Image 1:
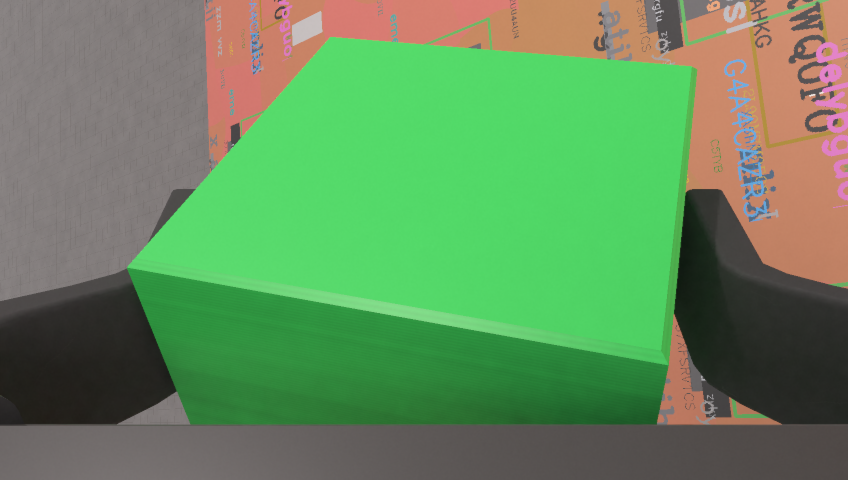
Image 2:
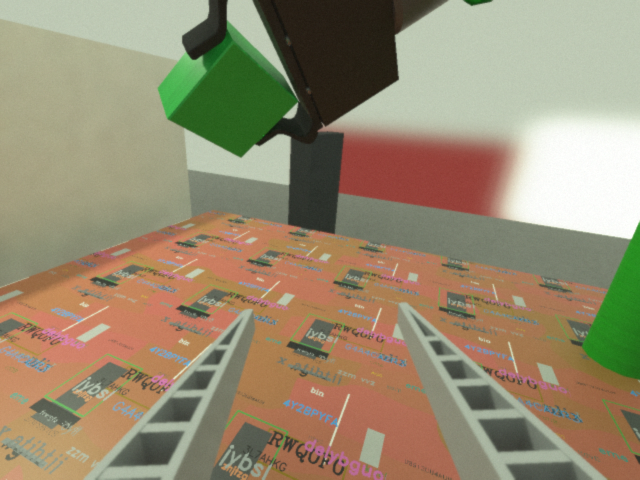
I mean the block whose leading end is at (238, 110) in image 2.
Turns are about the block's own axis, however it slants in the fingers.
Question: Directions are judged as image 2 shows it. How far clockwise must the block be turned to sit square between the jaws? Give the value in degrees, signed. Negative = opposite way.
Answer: 17
